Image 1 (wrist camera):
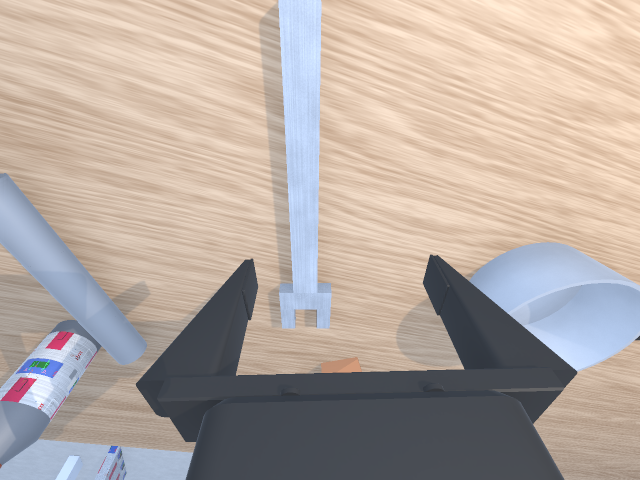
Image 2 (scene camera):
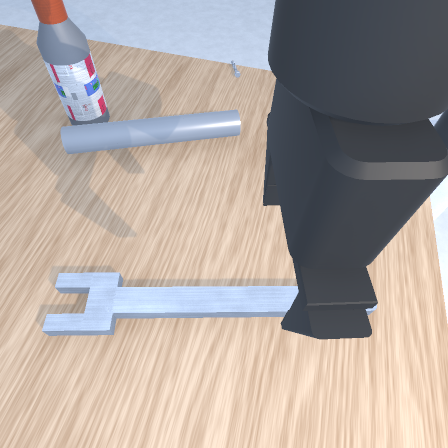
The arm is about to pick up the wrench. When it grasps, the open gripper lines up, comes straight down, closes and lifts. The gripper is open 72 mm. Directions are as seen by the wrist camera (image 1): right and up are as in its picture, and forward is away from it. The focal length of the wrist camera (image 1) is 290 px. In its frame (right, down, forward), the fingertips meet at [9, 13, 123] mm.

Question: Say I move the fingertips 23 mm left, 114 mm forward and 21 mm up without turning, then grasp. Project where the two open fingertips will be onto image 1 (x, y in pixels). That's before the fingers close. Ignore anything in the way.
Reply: [257, 231] and [346, 229]

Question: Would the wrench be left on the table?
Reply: Yes.

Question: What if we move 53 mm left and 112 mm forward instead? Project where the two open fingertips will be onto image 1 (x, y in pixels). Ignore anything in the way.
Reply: [221, 257] and [310, 255]

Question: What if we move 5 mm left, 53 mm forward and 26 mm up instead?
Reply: [266, 219] and [385, 217]
